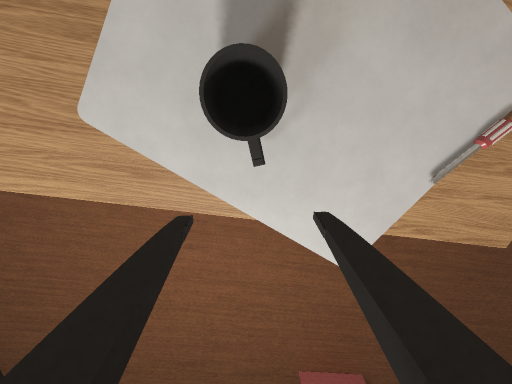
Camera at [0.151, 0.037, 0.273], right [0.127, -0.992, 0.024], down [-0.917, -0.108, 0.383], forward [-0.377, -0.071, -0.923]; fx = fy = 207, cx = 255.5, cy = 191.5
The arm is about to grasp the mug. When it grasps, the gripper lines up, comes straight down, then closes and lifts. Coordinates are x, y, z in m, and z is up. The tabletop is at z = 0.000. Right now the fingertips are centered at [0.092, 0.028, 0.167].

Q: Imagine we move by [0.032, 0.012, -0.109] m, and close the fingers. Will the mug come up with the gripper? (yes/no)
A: yes
